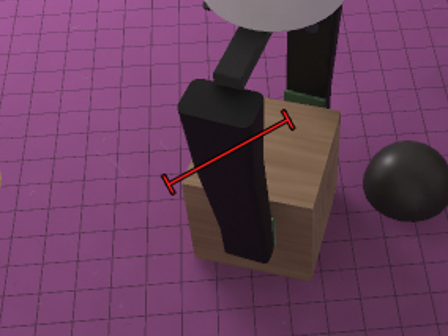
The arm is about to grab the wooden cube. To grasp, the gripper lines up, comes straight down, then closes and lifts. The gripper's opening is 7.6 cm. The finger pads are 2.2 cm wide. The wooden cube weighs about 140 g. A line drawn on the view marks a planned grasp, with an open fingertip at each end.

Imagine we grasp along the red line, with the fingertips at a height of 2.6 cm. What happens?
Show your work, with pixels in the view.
Open fingertips: [168, 184] and [288, 119]
Way in: clear.
The fingers overlap it by 3.6 cm from their tips.
They meet a corner or a slope.
That's too steep for friction to hold.
Answer: It slips out as the fingers close.
